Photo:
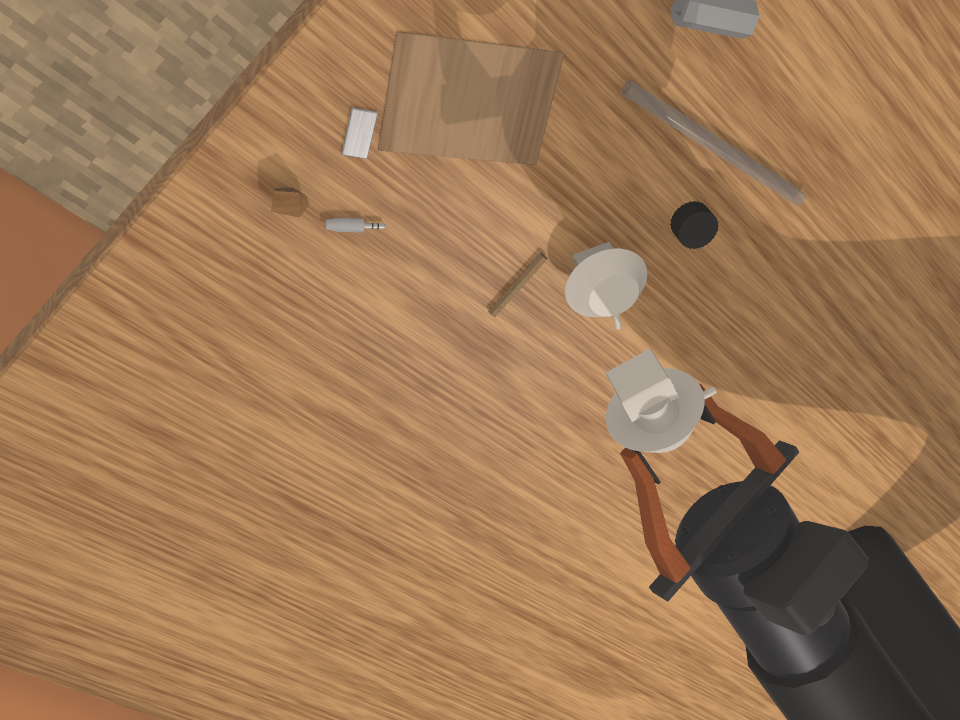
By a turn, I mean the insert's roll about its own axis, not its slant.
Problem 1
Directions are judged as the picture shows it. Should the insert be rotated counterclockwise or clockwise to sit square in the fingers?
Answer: counterclockwise

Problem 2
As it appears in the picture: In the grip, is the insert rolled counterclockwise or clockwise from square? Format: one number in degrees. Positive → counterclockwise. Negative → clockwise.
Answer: -25.1

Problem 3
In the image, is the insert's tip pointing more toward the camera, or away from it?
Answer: toward

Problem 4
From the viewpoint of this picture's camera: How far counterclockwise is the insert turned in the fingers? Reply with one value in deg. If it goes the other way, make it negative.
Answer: -25.1

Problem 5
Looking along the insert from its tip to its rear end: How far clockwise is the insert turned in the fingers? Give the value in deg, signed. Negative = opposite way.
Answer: 25.1
